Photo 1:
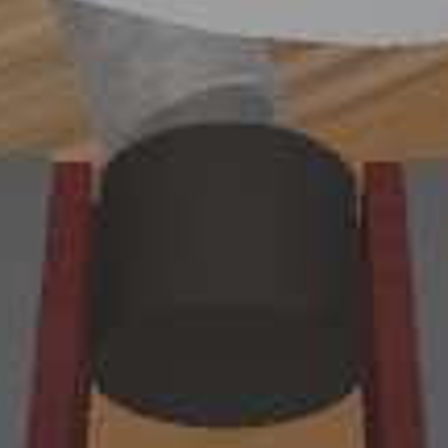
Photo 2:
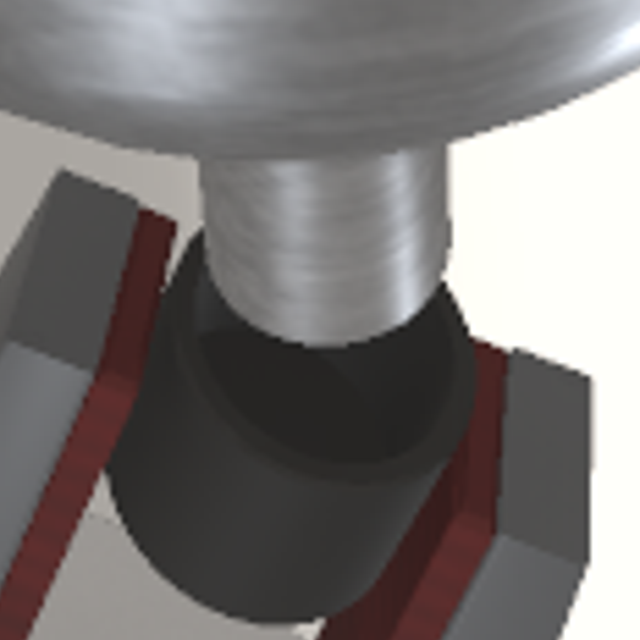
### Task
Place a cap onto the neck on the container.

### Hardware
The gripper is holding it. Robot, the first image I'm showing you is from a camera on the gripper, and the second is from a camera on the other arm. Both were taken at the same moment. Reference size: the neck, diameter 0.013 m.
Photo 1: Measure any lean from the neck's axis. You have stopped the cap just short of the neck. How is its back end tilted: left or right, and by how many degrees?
Left, 20°
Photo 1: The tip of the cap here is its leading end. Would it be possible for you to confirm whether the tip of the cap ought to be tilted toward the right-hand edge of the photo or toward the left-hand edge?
It ought to be tilted toward the left-hand edge.
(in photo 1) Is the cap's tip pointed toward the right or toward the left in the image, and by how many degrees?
Toward the right, 20°
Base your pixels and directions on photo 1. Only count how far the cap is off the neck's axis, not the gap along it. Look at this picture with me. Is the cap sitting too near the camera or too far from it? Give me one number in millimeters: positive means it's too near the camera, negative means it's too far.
+1.8 mm
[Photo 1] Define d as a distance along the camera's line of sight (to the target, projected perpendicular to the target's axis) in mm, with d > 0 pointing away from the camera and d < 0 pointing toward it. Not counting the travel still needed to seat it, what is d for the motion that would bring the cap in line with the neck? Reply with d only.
1.8
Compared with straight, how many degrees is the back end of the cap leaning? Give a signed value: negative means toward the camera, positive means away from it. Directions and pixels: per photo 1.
-7°
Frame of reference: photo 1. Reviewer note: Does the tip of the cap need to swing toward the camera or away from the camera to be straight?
The tip needs to swing 7° toward the camera.
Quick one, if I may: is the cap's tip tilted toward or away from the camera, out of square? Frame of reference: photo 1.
Away
